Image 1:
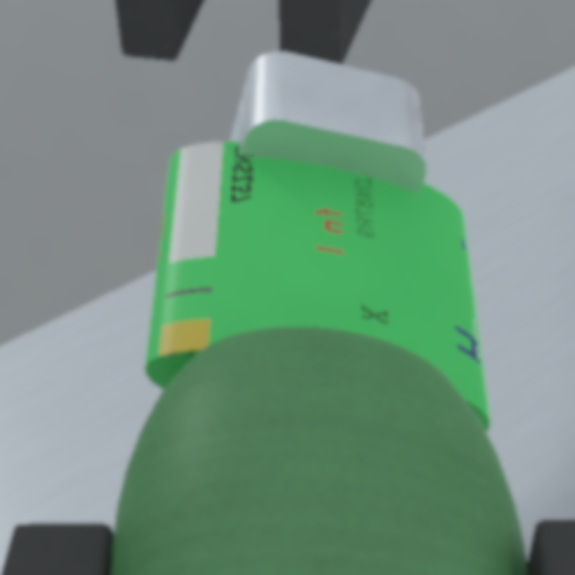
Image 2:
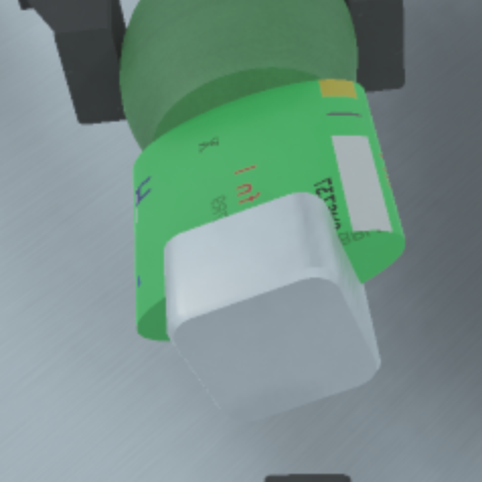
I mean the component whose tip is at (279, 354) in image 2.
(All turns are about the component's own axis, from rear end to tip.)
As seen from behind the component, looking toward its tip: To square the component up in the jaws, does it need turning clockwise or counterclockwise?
counterclockwise
